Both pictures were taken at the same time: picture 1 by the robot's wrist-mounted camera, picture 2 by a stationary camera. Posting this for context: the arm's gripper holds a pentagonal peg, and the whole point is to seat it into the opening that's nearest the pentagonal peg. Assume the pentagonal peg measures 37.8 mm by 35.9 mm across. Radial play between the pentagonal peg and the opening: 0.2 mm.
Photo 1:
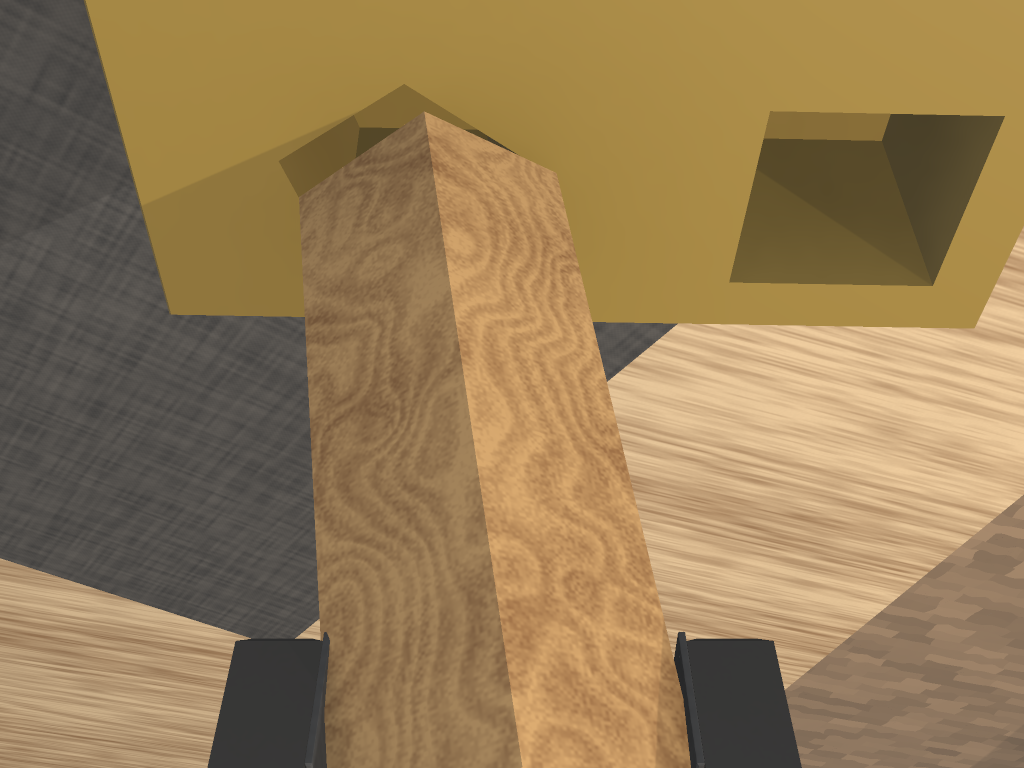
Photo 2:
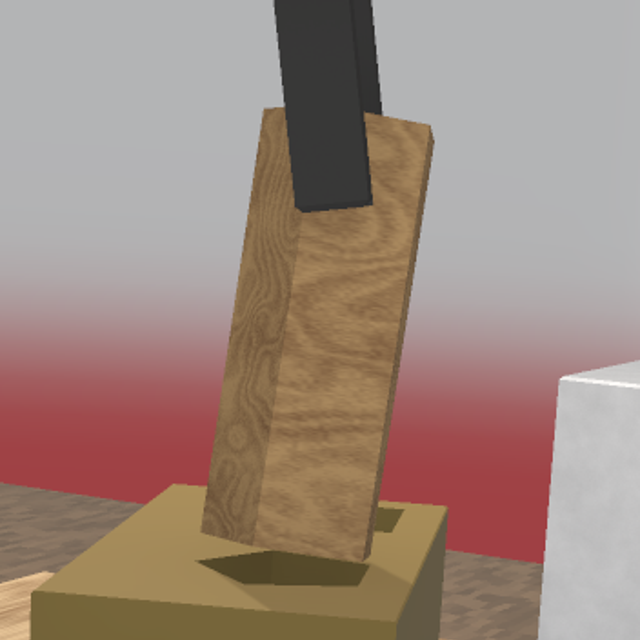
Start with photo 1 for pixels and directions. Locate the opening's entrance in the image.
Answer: [409, 196]
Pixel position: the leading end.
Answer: [430, 214]
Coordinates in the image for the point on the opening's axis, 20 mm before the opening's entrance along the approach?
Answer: [401, 288]
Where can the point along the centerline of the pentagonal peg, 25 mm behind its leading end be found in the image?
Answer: [449, 344]
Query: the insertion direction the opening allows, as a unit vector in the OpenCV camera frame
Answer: [0.00, -0.75, 0.66]
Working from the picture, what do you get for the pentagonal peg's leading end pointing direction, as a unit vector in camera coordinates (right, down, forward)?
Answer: [-0.14, -0.80, 0.59]
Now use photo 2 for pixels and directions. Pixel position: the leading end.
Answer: [291, 547]
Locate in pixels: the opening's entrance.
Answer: [288, 569]
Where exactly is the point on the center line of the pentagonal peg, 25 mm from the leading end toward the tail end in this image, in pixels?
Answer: [309, 430]
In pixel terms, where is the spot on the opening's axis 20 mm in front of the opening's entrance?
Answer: [293, 475]
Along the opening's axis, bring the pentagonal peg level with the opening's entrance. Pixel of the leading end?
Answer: [290, 565]
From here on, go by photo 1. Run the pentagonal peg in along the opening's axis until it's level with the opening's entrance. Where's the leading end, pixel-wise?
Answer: [431, 197]
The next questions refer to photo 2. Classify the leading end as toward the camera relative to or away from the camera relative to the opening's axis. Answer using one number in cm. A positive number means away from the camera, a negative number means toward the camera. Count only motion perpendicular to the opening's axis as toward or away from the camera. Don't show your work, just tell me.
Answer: +0.3
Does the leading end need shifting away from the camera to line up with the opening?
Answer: no
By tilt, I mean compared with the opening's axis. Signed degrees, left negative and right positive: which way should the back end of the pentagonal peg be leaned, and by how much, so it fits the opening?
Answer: -5.4°
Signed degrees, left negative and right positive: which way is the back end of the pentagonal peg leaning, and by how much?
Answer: +5.4°
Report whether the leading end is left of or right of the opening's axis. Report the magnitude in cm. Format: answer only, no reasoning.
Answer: 0.1 cm right
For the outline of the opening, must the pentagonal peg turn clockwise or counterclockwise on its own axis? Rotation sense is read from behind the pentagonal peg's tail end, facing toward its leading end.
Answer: clockwise
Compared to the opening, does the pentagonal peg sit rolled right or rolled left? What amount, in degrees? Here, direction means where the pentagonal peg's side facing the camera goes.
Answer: 1.5° right
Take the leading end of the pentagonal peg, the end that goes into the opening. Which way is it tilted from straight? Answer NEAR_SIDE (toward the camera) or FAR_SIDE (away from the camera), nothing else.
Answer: NEAR_SIDE
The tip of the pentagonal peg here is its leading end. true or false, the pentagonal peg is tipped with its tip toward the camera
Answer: true
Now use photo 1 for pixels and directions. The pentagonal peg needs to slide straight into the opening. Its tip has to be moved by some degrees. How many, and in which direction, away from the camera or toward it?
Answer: 3.7 degrees, away from the camera.
